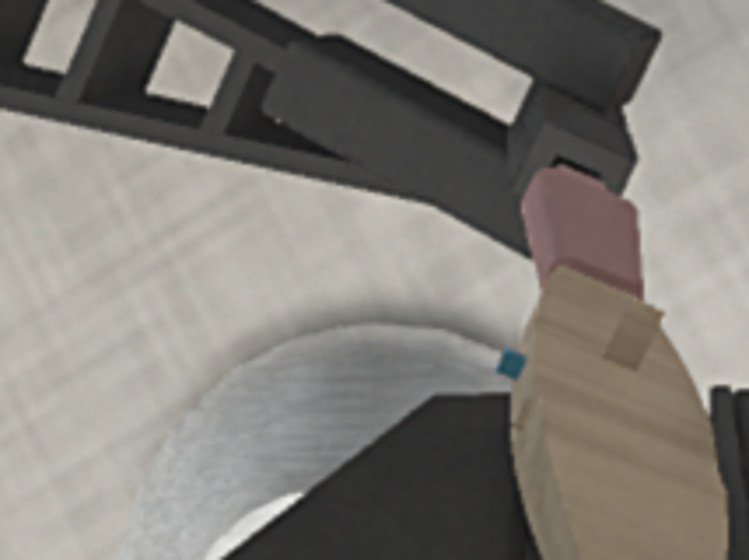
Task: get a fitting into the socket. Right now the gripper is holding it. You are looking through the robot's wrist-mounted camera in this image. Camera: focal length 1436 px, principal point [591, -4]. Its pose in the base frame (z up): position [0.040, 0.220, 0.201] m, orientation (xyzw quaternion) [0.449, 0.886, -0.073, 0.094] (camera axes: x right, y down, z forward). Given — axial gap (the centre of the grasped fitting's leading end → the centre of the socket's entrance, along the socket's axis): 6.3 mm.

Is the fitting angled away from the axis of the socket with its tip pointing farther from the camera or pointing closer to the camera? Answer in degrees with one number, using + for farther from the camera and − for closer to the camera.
0
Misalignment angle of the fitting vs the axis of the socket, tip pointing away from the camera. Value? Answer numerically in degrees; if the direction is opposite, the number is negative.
0
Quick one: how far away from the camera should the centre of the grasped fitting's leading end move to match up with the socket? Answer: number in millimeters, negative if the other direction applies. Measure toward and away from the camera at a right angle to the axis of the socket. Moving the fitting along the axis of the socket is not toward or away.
1.8
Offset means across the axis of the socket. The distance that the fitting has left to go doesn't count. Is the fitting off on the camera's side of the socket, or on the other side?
the camera's side
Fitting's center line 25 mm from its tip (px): [589, 270]
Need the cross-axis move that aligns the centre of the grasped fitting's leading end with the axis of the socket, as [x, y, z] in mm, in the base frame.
[1.4, 1.1, -0.4]
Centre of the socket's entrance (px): [573, 176]
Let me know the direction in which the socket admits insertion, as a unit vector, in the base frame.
[0.00, -0.35, -0.94]
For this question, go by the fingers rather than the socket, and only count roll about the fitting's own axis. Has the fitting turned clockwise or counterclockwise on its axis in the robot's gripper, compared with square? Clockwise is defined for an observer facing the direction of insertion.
Clockwise
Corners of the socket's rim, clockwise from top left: [556, 154], [602, 174], [591, 197], [545, 177]
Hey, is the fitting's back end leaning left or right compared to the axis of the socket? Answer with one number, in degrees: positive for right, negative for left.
0
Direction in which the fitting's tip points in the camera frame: [-0.06, -0.17, 0.98]
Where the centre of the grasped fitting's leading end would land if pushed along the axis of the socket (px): [572, 158]
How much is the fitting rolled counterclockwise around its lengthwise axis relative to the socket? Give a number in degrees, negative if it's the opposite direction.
0
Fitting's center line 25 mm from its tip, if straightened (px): [589, 268]
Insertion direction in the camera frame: [-0.06, -0.16, 0.98]
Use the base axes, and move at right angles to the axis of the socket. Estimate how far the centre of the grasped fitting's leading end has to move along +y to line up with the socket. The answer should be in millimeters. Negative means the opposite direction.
1.1
